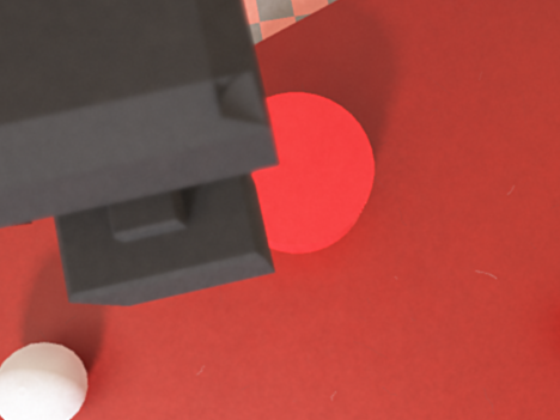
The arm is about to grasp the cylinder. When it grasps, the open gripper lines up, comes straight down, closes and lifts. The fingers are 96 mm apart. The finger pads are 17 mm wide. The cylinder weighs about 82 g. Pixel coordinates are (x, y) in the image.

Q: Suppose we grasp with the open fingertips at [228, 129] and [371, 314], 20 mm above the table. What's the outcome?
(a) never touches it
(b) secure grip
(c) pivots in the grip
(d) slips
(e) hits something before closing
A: b
